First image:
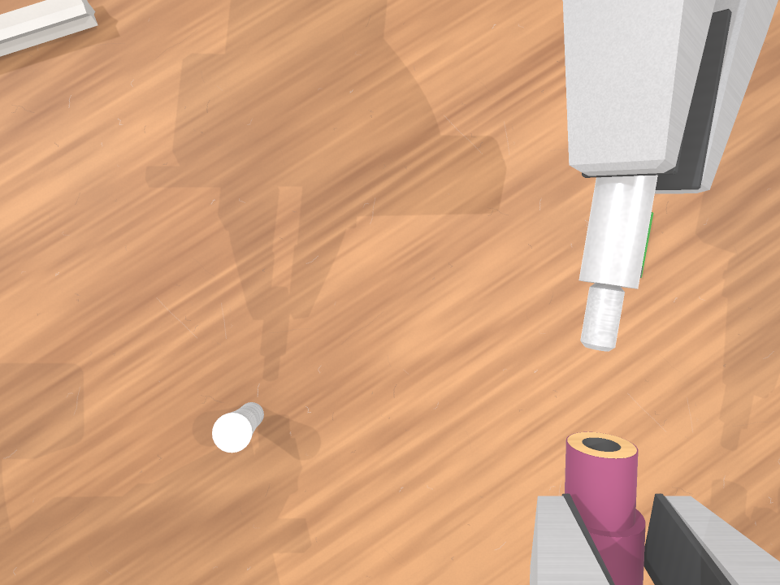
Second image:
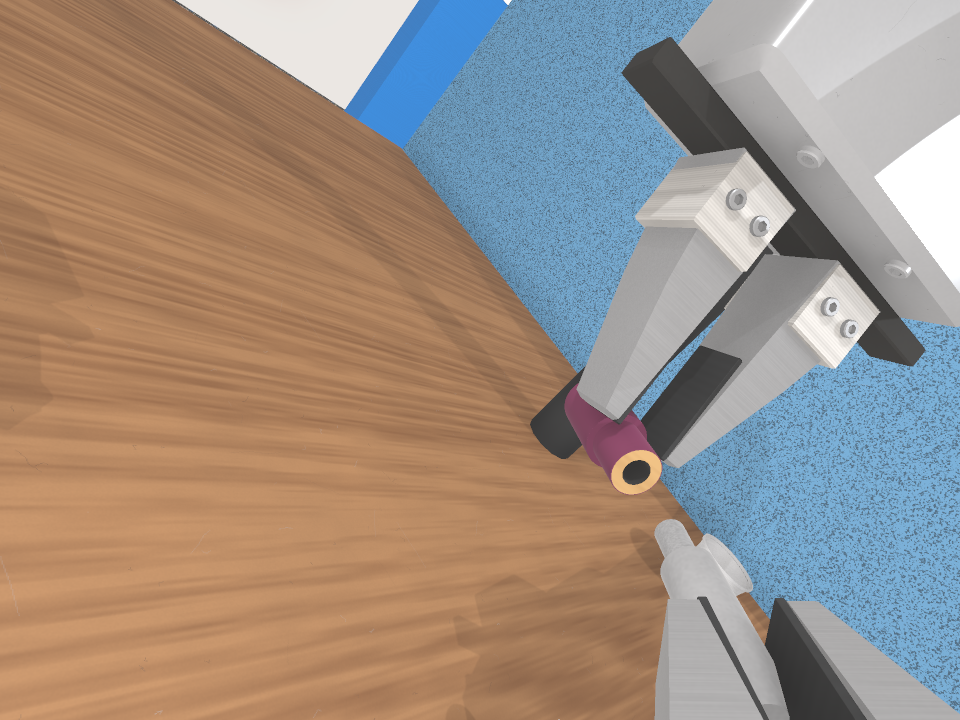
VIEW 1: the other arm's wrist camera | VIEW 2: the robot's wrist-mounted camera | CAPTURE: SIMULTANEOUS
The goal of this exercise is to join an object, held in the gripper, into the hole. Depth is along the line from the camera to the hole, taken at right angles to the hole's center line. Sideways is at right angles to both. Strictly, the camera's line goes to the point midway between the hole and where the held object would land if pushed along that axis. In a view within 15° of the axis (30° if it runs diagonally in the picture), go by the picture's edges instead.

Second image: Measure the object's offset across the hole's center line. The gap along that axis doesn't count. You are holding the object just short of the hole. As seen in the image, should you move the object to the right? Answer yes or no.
Yes
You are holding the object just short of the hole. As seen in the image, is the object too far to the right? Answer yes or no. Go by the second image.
No
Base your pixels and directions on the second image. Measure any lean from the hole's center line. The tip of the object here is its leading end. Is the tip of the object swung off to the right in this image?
Yes.
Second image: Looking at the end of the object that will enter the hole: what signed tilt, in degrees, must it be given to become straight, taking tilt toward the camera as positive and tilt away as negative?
8°
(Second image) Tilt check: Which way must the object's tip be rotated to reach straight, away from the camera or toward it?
The tip must be rotated 8° toward the camera.
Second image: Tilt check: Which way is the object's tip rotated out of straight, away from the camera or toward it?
The tip is rotated 8° away from the camera.
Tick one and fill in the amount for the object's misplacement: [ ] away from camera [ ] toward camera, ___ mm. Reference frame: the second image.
Away from camera, 1.1 mm
